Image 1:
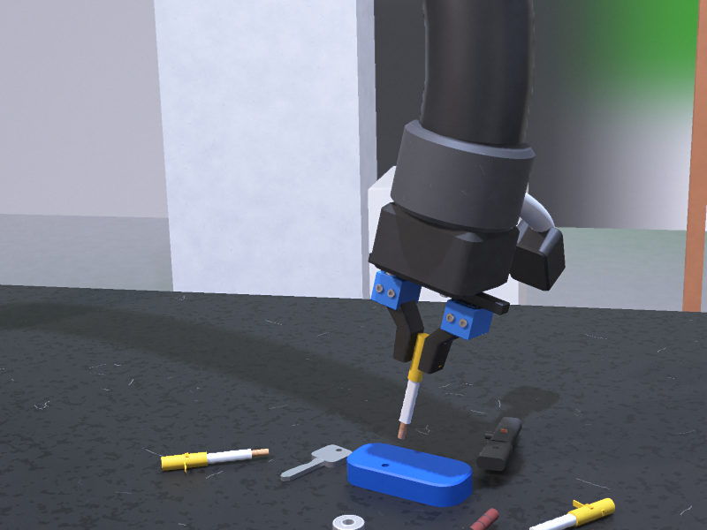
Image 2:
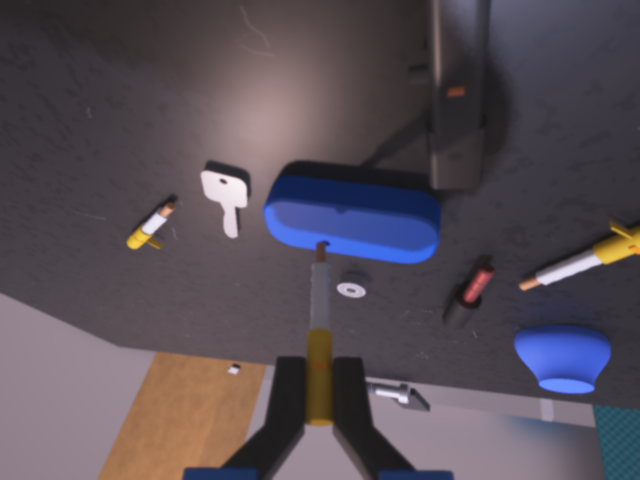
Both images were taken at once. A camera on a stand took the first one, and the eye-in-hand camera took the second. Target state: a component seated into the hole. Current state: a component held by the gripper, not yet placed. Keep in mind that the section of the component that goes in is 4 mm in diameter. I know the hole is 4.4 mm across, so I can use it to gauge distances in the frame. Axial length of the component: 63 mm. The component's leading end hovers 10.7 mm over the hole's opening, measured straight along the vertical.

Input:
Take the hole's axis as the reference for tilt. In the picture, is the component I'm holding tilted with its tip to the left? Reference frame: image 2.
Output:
Yes

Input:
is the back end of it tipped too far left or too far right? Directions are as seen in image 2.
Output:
right

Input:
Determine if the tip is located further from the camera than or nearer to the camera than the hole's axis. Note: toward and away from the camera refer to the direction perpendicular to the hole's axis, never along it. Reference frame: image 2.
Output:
nearer

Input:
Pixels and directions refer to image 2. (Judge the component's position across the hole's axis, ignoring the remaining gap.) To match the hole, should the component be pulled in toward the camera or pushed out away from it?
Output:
Pushed out

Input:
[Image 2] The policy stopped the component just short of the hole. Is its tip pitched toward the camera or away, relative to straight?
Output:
Its tip is pitched away from the camera.
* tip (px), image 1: [401, 437]
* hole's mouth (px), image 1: [385, 465]
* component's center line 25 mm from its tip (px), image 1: [410, 397]
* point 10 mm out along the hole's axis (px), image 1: [385, 448]
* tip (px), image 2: [320, 244]
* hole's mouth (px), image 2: [325, 243]
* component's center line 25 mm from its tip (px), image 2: [320, 302]
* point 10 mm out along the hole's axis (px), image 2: [320, 262]
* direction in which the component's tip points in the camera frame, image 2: [0.01, -0.78, 0.62]
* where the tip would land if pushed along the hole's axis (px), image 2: [326, 222]
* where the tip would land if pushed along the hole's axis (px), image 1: [401, 455]
